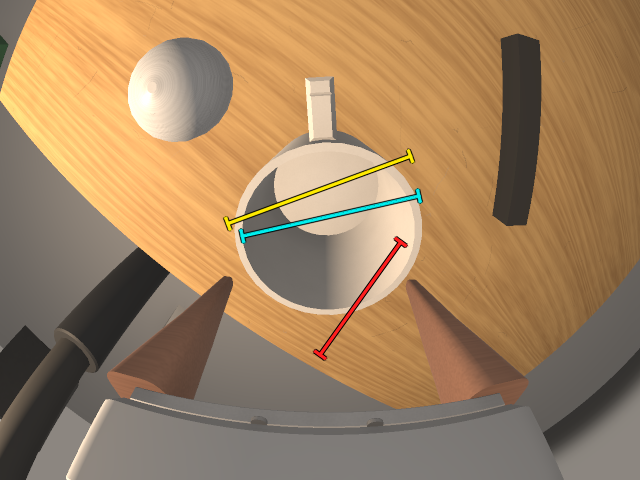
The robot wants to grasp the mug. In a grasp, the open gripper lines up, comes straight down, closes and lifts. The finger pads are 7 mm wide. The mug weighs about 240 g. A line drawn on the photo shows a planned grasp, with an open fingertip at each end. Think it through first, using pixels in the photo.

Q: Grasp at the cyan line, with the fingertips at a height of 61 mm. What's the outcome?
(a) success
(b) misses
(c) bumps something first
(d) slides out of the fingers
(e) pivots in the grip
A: Open fingertips: (242, 236) and (418, 195)
Way in: clear.
The fingers overlap it by 33 mm from their tips.
Width at the pads: 82 mm
Once gripped, the pads press on it head-on.
Weight: about 240 g
Center of mass: (326, 192), 8 mm horizontally from the middle of where it's gripped
The pads can hold that.
Answer: a
